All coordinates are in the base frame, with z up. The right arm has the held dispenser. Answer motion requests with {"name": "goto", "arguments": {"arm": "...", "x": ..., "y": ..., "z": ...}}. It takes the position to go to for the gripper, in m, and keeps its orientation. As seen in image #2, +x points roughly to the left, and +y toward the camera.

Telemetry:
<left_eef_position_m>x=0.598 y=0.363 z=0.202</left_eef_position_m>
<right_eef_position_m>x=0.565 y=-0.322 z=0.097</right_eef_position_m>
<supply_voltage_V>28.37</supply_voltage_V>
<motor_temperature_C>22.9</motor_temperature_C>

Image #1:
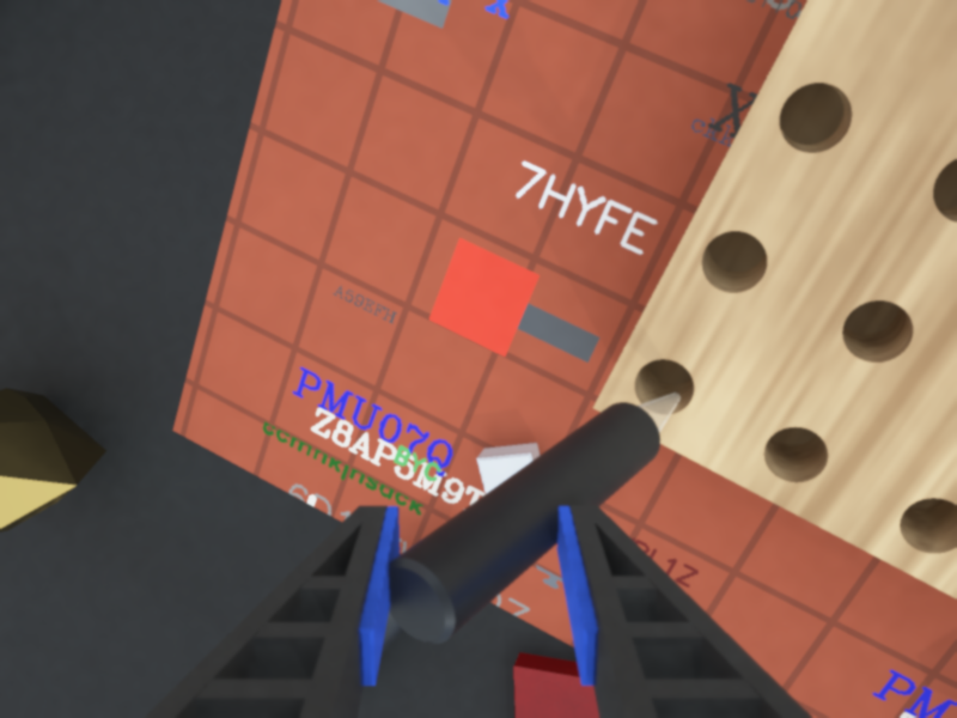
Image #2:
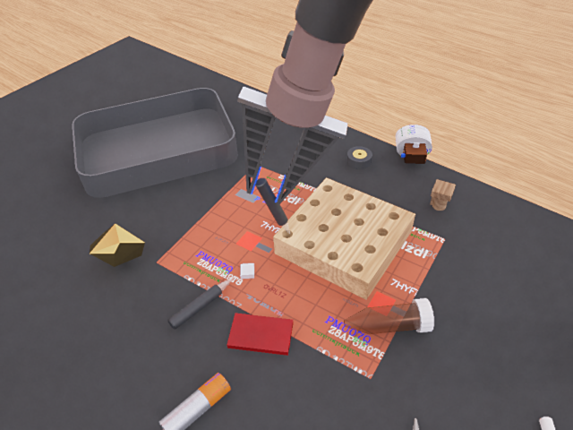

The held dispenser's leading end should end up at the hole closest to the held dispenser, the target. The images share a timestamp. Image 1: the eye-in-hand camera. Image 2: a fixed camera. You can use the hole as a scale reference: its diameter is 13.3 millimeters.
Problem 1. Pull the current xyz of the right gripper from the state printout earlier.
x=0.565 y=-0.322 z=0.097
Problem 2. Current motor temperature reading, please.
22.9 C
